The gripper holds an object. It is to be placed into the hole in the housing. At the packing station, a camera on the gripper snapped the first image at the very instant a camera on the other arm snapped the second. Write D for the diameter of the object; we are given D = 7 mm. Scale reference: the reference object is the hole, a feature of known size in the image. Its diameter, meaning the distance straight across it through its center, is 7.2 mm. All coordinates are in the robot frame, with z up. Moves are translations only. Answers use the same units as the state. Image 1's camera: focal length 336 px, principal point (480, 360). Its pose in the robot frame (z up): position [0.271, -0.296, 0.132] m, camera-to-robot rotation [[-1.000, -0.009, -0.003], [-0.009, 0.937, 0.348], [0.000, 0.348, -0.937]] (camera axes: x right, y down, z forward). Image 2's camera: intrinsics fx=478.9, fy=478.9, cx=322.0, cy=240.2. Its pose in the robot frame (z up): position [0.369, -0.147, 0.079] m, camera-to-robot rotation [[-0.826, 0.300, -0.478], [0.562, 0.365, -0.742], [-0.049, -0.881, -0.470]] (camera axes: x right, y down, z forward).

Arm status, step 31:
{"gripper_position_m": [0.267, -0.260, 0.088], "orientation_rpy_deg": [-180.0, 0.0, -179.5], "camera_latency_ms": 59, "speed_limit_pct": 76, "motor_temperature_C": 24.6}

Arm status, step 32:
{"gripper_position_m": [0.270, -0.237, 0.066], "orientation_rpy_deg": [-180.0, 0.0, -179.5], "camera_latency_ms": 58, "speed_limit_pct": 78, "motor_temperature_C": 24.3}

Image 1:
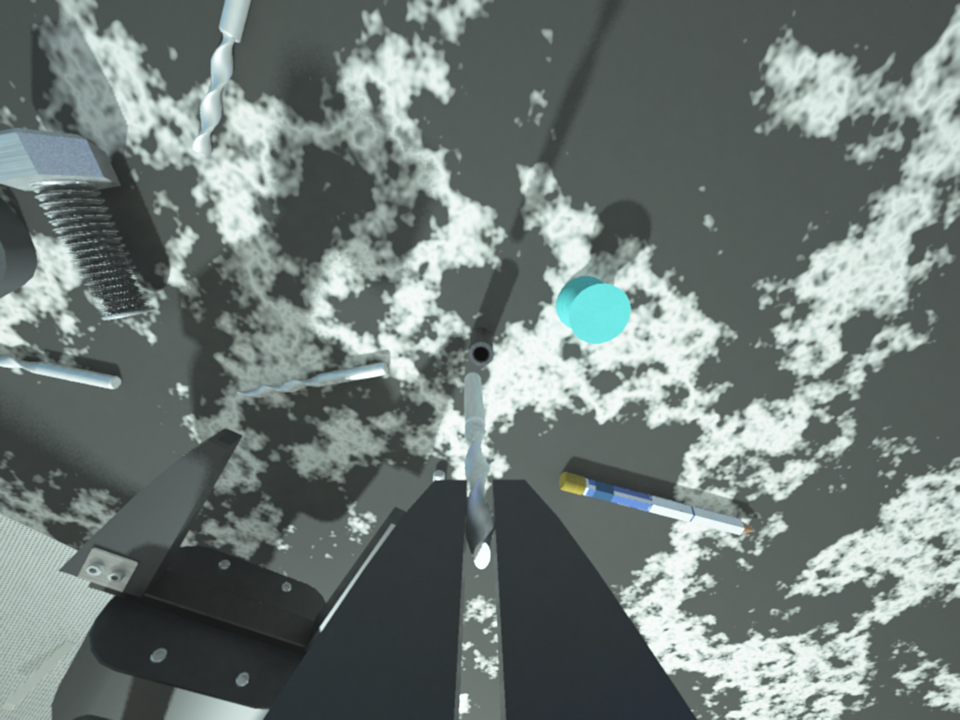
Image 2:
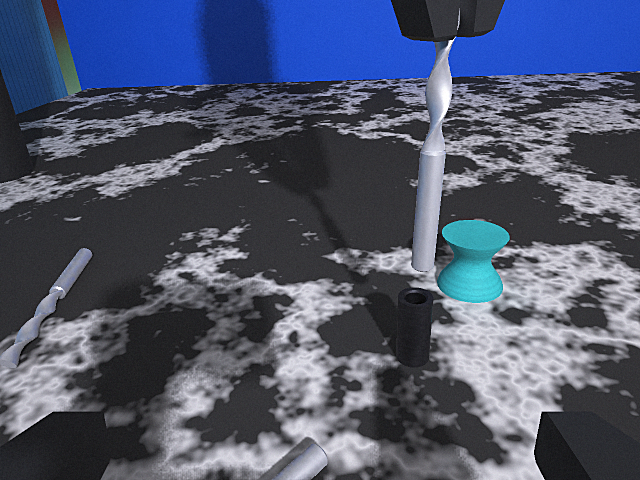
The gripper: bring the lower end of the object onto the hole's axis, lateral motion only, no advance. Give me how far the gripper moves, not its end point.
[-0.004, -0.006, 0.000]
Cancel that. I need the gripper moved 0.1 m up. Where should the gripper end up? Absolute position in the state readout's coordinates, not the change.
[0.270, -0.237, 0.166]
